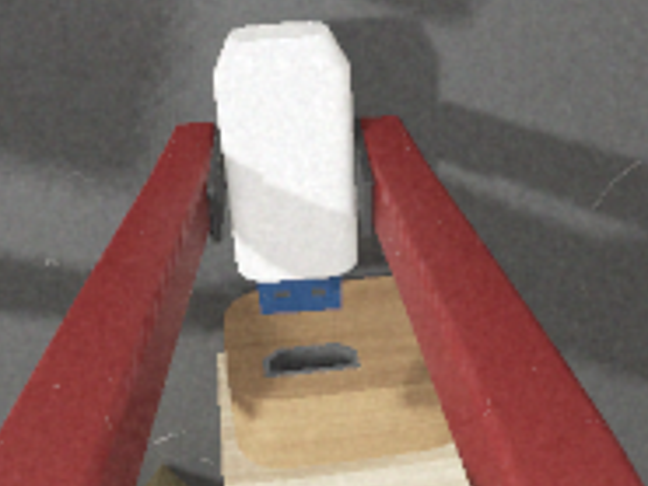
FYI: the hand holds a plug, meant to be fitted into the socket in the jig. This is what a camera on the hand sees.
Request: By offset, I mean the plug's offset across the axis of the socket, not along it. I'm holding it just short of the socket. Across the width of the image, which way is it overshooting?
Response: To the left.
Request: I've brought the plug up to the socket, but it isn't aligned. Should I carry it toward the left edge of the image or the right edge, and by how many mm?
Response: The right edge, 1.1 mm
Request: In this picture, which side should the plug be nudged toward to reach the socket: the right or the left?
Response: It should be nudged toward the right.
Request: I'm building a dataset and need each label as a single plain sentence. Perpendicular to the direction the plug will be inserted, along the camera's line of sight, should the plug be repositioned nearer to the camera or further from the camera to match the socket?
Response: It should be repositioned nearer to the camera.
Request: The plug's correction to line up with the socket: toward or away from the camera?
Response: Toward
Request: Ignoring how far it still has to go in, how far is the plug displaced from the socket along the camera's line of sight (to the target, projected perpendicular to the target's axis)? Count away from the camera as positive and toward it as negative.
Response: +2.1 mm
